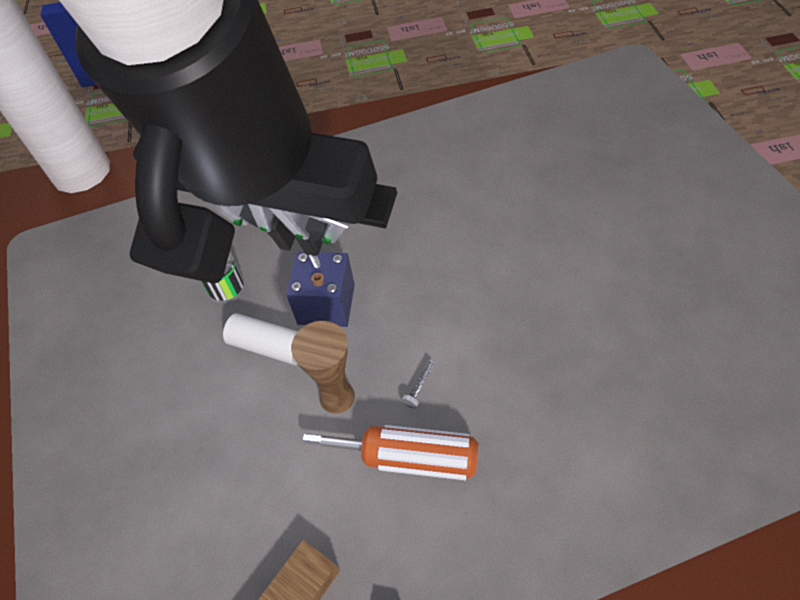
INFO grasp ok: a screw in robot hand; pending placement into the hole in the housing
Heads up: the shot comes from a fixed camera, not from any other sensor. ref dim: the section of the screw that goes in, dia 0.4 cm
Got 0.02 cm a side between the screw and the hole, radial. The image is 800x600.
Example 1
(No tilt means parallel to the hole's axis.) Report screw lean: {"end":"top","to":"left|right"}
{"end":"top","to":"left"}

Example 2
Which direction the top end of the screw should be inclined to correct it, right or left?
It should be inclined to the right.

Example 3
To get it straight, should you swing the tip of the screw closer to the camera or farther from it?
farther

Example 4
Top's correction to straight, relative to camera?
9° toward the camera.

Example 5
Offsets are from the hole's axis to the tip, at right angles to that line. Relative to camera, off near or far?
Far

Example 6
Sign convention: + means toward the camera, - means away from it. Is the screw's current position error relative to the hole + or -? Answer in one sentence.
The error is -.

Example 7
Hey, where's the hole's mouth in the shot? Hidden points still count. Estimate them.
x=317, y=277

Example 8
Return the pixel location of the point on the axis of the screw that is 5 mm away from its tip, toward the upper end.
x=314, y=259

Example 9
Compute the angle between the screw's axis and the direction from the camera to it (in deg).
49

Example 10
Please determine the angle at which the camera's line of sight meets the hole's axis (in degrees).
38

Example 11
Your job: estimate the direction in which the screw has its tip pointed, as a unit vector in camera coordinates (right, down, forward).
[0.24, 0.63, 0.74]

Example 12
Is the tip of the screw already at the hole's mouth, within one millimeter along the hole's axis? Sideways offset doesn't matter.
no

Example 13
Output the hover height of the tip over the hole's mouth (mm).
7.8

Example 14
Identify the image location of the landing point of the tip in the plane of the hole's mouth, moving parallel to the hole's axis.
x=319, y=273

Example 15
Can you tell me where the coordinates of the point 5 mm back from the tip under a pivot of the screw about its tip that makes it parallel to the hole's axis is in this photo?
x=316, y=260

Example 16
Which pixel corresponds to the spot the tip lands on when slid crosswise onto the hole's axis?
x=315, y=269
